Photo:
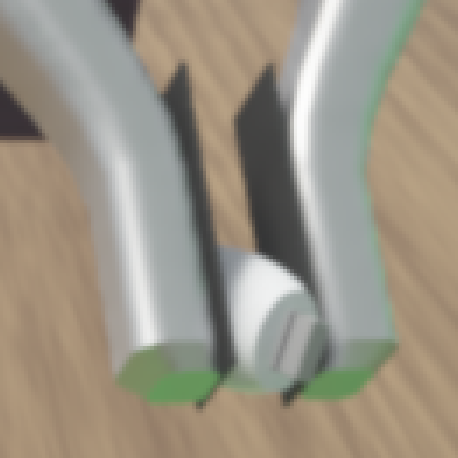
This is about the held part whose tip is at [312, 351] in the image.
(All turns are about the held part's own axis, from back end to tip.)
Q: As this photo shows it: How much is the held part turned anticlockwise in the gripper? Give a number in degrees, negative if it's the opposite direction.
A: -16.3

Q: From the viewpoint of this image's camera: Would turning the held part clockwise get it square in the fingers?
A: no

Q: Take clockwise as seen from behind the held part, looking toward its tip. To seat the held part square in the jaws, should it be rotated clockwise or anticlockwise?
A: clockwise
